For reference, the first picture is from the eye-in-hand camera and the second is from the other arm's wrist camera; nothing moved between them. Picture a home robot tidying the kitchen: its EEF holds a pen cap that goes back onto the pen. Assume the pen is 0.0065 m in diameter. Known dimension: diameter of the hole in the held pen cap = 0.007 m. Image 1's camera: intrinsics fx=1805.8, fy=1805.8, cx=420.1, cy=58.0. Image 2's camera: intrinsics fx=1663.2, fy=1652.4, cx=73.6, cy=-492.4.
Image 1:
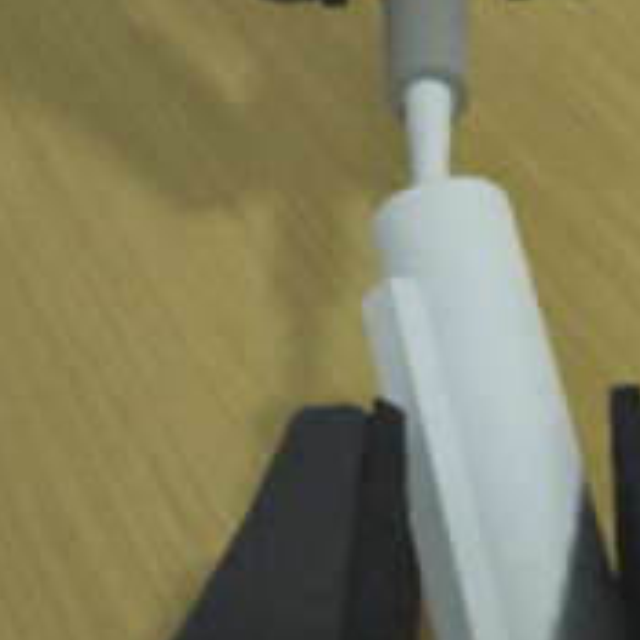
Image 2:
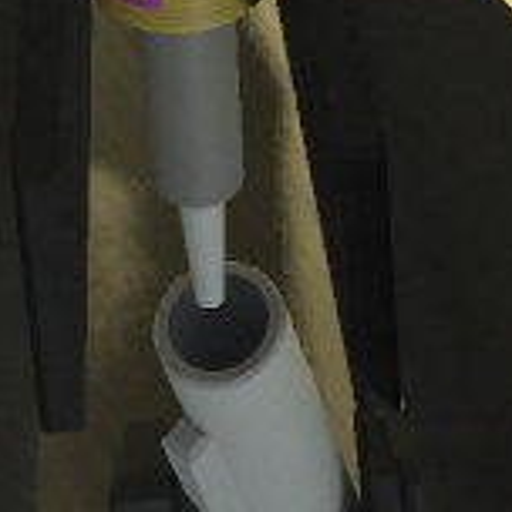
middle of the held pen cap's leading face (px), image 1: [436, 214]
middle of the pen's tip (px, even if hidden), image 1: [430, 207]
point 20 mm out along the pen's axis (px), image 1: [435, 468]
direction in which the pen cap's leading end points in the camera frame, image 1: [-0.21, -0.79, 0.57]
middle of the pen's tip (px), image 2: [209, 297]
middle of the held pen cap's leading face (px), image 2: [218, 320]
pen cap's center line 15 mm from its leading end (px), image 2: [267, 439]
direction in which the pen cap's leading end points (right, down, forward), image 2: [-0.28, -0.82, -0.50]
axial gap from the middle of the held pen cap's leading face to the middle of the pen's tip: 1 mm
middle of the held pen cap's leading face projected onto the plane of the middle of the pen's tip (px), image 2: [216, 305]
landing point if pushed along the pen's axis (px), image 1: [436, 199]
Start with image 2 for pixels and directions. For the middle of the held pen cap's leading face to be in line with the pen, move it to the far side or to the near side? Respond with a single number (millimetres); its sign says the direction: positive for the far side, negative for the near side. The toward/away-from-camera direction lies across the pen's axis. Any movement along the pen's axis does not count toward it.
+1
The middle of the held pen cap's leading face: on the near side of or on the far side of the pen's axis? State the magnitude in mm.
1 mm to the near side
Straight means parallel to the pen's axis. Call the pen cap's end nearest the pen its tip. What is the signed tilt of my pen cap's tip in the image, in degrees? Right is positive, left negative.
-11°
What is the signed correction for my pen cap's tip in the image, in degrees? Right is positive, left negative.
11°
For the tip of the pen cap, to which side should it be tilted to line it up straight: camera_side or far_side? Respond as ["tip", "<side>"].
["tip", "far_side"]
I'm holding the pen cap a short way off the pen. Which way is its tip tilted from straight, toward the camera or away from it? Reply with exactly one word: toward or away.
toward
